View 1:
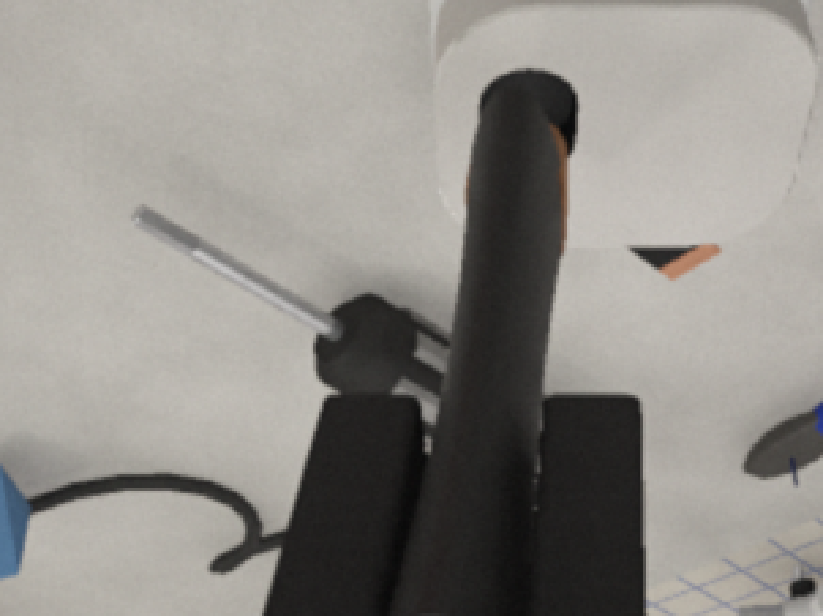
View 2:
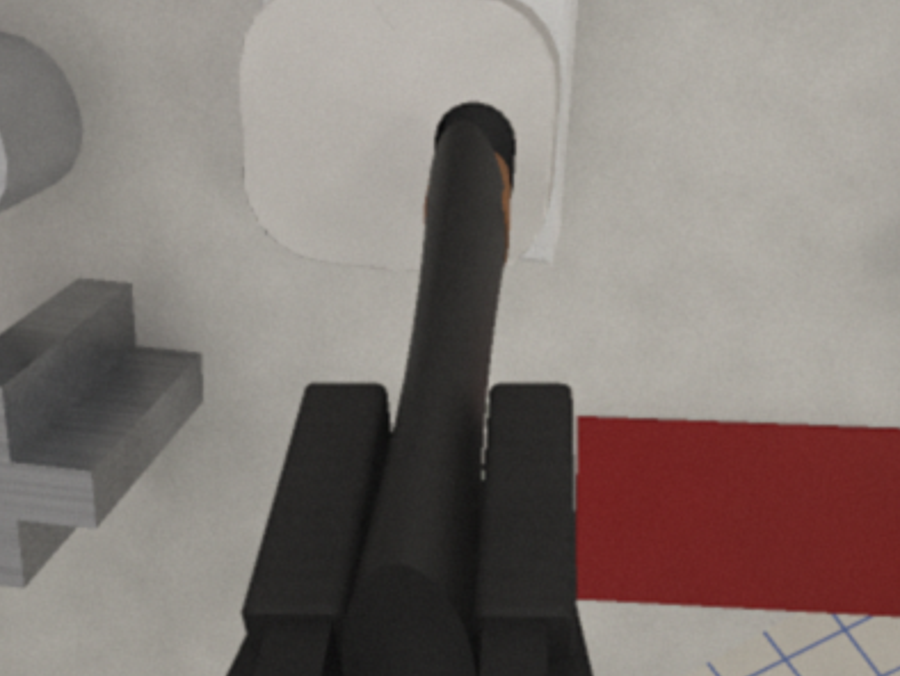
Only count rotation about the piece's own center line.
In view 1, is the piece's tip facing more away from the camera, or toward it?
away
